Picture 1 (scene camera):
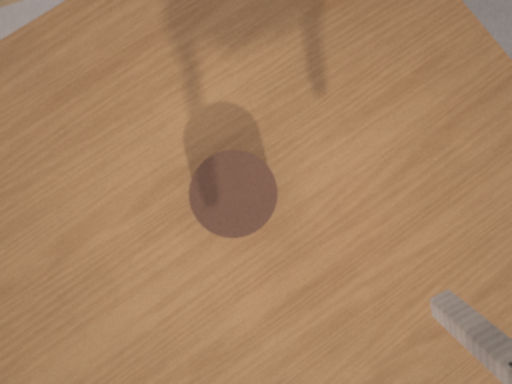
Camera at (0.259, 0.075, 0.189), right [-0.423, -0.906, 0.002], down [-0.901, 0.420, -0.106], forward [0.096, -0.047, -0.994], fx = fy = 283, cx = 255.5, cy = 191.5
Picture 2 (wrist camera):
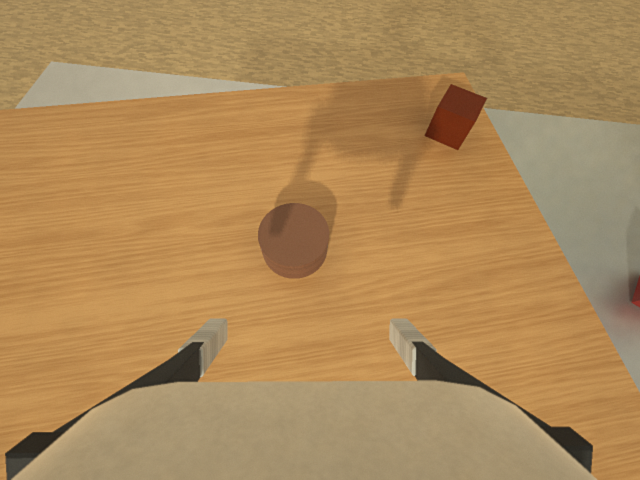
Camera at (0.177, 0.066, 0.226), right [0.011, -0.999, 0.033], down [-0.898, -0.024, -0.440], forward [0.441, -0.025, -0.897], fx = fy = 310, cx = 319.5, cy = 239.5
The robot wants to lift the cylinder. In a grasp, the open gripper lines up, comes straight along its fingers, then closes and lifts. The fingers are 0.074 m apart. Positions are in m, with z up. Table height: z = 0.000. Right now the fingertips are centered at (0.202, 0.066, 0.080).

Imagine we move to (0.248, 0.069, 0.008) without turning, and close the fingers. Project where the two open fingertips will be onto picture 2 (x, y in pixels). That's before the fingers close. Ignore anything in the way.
(255, 283) and (357, 283)

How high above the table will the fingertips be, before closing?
0.008 m

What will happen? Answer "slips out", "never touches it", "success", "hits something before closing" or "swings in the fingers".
never touches it

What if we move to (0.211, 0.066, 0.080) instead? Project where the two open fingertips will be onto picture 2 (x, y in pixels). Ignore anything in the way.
(230, 311) and (387, 311)

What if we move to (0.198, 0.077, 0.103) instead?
(183, 329) and (375, 329)

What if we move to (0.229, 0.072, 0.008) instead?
(248, 308) and (353, 308)

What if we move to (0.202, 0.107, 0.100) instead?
(111, 318) and (299, 318)
